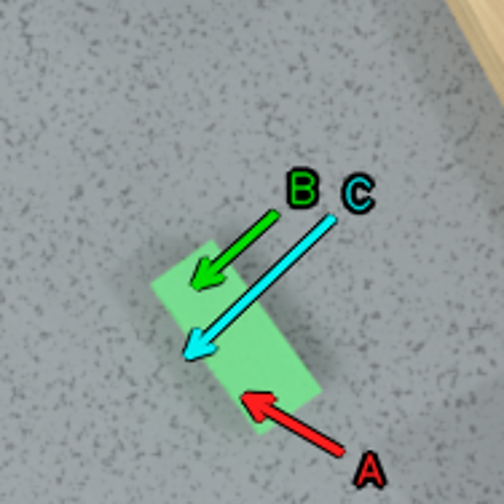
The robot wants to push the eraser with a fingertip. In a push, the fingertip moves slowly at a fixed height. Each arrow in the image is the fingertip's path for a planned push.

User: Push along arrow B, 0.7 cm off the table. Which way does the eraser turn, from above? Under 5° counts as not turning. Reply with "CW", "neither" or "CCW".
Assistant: CCW
